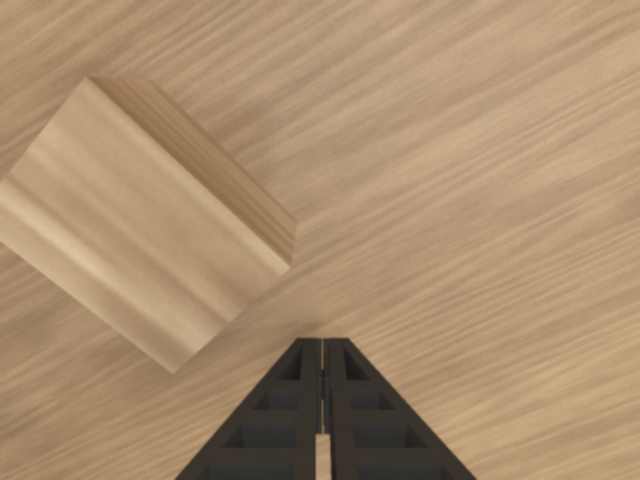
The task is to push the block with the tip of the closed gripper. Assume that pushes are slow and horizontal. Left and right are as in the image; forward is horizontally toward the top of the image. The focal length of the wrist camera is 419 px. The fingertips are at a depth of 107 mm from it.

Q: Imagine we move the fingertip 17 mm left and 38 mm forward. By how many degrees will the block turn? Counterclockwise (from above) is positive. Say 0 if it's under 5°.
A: 25

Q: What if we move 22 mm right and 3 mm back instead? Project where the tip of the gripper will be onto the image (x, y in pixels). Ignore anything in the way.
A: [406, 372]
